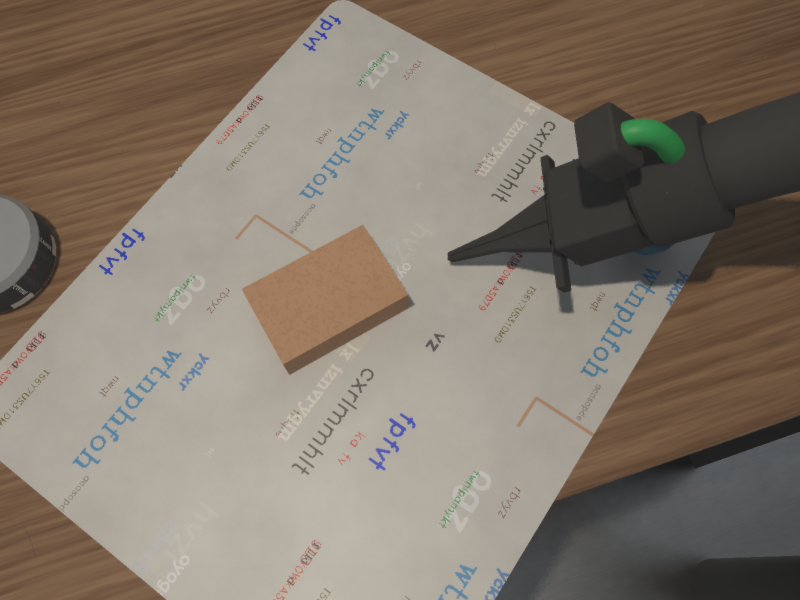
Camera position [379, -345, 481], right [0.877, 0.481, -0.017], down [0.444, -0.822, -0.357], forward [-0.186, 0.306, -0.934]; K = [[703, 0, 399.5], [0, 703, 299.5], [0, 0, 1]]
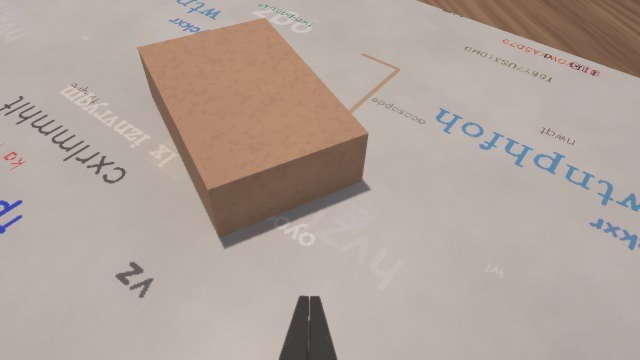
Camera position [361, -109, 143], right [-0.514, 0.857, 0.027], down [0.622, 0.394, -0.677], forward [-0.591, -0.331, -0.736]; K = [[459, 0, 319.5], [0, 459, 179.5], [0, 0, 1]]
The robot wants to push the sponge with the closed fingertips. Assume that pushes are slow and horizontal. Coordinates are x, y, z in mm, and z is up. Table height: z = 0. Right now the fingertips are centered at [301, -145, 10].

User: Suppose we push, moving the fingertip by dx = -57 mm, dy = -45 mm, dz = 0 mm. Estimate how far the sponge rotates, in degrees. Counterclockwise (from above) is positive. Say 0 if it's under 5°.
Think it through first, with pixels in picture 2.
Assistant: The push goes from [309, 302] to [291, 145].
In picture 2, it goes mostly up.
The center of mass is at [245, 111]. Projected to the push's height, it's at [245, 118].
The push's line passes right of the center of mass.
Pushing up, right of the center of mass, turns it counterclockwise.
Answer: 10

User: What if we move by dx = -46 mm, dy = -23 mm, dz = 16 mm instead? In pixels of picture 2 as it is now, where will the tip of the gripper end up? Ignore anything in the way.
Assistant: [321, 152]

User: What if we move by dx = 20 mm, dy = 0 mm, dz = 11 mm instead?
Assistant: [270, 340]
